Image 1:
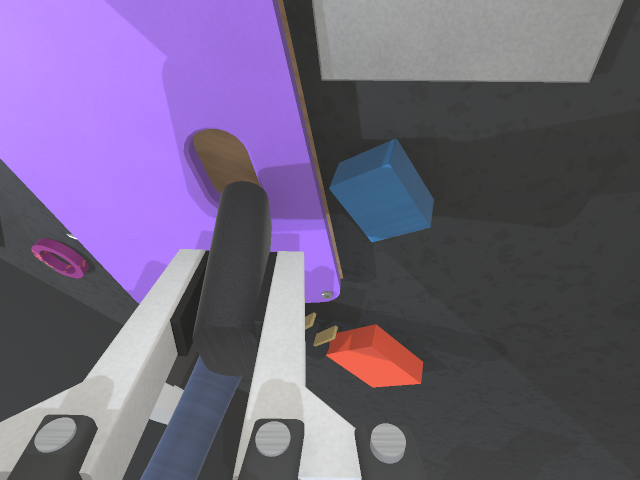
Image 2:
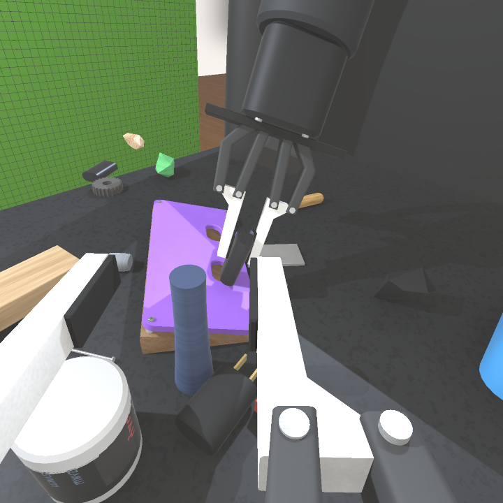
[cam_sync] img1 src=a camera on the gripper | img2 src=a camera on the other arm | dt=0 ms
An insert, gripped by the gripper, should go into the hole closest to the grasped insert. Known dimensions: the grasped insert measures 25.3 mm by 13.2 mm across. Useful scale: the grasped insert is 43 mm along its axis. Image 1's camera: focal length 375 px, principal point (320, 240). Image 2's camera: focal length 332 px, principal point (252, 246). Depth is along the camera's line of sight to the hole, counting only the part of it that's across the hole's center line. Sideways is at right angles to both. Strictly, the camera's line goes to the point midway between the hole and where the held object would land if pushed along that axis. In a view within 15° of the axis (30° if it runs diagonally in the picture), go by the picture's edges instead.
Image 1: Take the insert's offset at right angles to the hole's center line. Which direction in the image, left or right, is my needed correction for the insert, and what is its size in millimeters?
Left, 8.8 mm
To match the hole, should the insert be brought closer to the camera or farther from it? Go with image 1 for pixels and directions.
Closer
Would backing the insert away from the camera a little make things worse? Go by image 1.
Yes
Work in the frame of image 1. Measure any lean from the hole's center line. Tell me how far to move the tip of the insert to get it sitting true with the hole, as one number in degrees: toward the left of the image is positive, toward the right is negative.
-5°
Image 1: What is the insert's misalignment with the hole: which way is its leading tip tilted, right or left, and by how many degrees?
Left, 5 degrees
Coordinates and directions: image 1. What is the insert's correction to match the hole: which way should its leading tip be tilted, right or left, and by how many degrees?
Right, 5 degrees
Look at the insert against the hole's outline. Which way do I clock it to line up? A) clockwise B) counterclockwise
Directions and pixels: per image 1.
B
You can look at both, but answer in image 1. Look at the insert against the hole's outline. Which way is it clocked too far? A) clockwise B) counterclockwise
A
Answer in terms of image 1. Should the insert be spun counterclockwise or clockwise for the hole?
Counterclockwise
